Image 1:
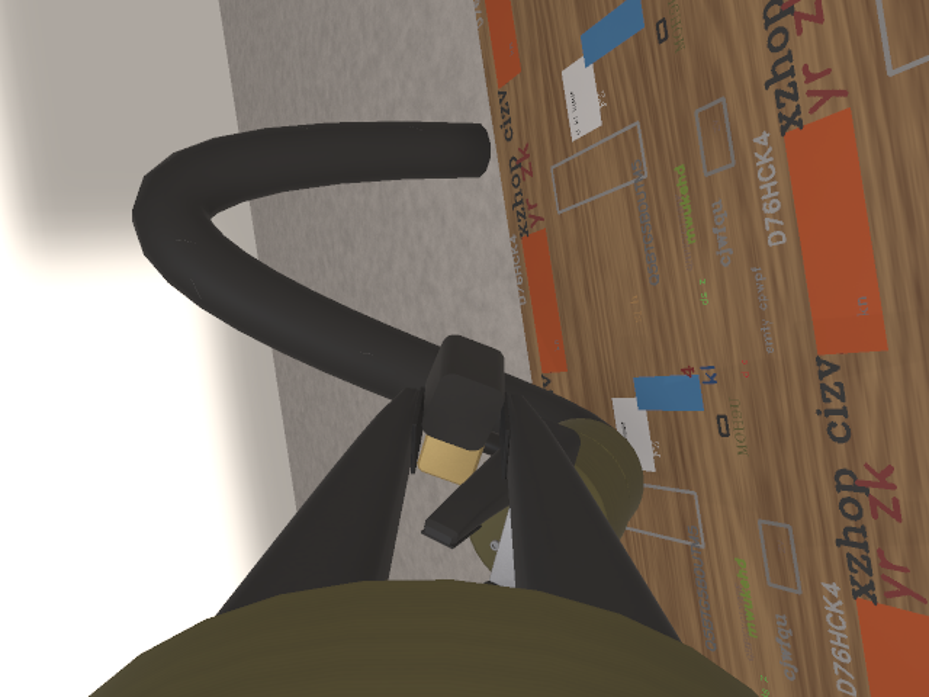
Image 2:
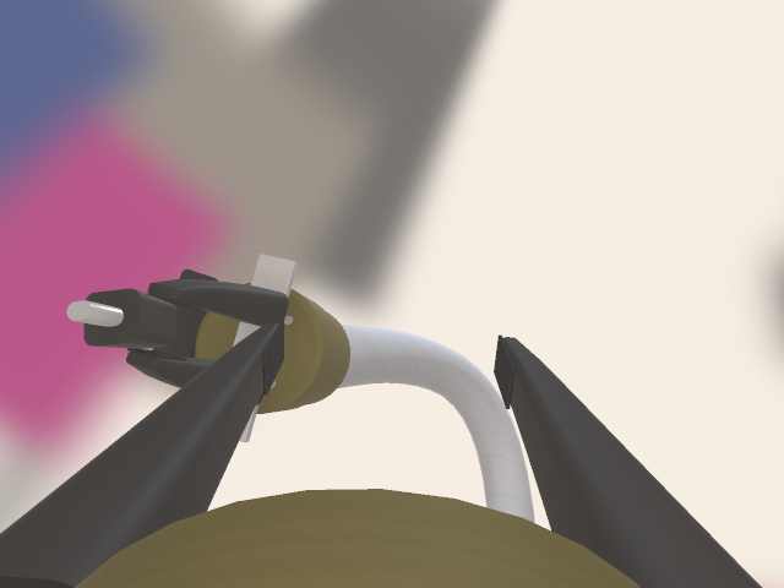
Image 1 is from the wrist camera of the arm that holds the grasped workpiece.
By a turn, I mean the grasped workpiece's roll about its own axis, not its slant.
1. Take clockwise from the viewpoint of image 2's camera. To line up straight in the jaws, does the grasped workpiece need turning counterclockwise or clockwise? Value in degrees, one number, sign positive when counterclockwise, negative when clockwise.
-19

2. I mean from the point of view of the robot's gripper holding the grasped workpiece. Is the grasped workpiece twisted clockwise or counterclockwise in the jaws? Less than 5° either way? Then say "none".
Clockwise

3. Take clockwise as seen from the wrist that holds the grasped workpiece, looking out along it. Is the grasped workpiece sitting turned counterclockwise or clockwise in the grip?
Clockwise

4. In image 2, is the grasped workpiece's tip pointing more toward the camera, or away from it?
Toward

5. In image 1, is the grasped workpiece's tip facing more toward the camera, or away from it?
Away

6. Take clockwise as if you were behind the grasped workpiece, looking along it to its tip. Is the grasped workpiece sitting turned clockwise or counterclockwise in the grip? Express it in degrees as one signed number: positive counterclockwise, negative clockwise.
-19
